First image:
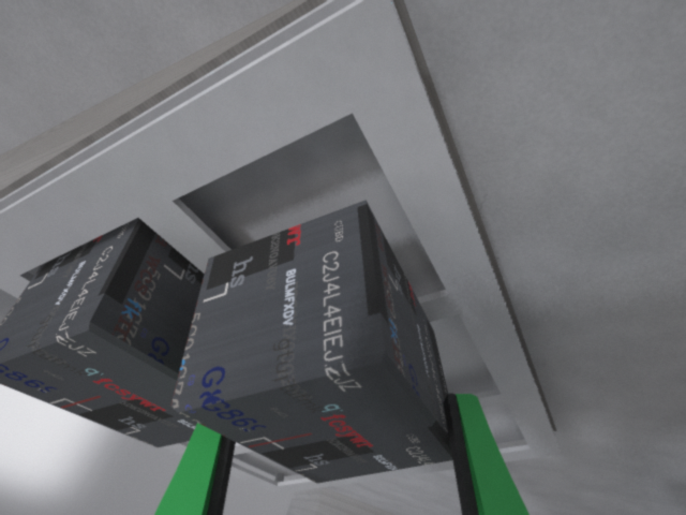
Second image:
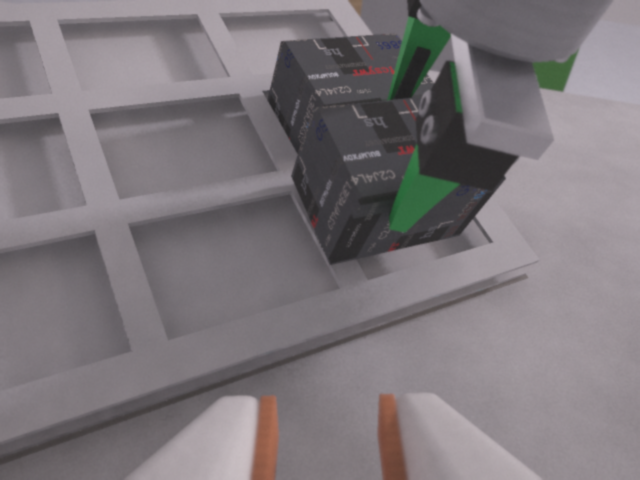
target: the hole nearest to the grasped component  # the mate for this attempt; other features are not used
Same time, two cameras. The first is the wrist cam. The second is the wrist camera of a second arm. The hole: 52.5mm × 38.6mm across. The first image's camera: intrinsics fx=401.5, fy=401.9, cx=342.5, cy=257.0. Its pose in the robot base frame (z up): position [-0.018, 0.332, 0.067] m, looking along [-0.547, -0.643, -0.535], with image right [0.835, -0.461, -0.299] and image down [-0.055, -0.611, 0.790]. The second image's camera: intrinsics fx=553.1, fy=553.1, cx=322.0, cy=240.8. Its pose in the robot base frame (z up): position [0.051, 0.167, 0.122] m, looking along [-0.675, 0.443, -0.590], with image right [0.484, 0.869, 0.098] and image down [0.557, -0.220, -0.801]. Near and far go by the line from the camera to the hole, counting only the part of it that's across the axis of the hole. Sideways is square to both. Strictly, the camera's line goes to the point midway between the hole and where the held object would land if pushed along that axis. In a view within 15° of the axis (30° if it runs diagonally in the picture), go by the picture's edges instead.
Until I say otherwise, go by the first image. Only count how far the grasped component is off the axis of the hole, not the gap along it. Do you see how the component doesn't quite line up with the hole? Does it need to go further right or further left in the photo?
It needs to go further left.

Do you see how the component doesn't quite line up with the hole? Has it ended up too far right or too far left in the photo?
It's ended up too far right.
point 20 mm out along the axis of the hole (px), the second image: (429, 175)

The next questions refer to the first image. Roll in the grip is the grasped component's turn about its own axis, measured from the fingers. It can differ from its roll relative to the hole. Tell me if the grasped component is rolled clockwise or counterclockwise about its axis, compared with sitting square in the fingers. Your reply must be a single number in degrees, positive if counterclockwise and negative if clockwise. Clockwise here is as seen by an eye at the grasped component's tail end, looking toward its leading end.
25.8
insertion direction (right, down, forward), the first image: [0.00, -0.73, 0.69]
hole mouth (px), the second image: (405, 214)
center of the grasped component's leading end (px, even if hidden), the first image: (335, 296)
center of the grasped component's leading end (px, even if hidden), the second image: (375, 207)
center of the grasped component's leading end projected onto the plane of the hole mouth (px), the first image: (335, 288)

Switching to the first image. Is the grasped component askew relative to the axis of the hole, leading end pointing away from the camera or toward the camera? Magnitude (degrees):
toward, 0.3 deg
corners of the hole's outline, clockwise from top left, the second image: (315, 185), (436, 161), (493, 242), (367, 280)
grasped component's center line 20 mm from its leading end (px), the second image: (396, 169)
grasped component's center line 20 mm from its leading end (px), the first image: (338, 375)
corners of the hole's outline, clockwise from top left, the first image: (172, 200), (352, 112), (448, 294), (312, 334)
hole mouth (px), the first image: (326, 253)

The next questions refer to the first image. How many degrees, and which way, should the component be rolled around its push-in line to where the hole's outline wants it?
3.4° counterclockwise.

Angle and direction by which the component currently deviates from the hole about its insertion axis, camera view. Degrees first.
3.4° clockwise

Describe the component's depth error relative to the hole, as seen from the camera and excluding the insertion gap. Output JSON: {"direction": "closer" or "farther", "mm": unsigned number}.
{"direction": "farther", "mm": 11.9}

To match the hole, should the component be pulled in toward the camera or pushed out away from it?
Pulled in
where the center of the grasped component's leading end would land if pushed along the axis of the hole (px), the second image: (372, 212)

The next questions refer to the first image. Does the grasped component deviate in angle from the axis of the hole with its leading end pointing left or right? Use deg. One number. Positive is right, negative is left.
-2.6

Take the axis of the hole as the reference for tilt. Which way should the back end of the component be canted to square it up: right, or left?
It should be canted left.
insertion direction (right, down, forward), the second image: [-0.25, 0.57, 0.78]
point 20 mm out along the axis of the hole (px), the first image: (323, 332)

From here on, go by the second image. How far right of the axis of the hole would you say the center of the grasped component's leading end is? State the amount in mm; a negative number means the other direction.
-10.1
